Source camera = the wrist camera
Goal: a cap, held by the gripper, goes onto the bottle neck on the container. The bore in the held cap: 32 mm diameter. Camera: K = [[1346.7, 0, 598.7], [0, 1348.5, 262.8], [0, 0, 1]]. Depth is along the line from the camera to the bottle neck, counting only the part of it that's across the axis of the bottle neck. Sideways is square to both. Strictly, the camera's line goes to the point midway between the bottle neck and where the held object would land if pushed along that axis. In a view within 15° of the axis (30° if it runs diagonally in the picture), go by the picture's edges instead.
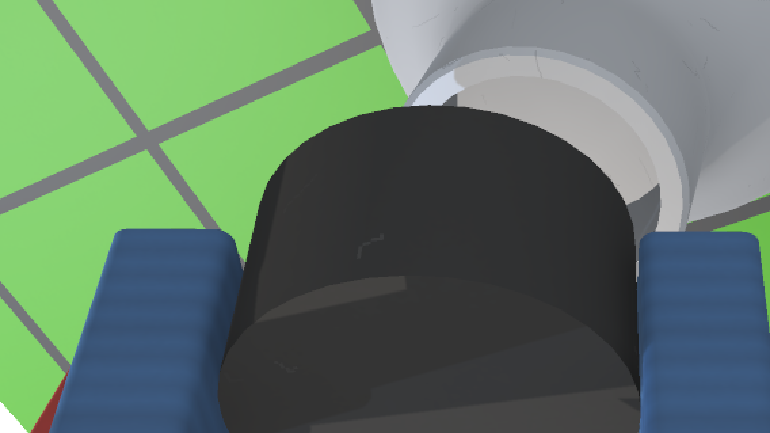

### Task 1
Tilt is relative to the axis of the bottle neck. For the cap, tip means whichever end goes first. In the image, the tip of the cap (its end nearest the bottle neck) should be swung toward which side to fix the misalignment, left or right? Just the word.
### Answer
right
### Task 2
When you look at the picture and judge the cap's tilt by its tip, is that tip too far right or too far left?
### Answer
The tip is too far left.
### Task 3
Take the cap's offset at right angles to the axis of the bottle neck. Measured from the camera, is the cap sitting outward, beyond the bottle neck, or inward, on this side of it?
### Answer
Outward
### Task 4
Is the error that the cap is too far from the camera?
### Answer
Yes
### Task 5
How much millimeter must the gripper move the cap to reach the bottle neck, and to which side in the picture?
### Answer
5.3 mm to the right
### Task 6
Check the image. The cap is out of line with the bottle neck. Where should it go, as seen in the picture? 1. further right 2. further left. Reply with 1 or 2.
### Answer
1
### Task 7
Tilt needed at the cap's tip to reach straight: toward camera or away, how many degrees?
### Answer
Away, 7.6°
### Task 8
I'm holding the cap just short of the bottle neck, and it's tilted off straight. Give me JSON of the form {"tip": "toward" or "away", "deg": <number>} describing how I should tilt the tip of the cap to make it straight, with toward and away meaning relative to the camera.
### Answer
{"tip": "away", "deg": 7.6}
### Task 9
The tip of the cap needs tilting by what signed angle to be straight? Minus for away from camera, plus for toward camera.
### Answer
-7.6°
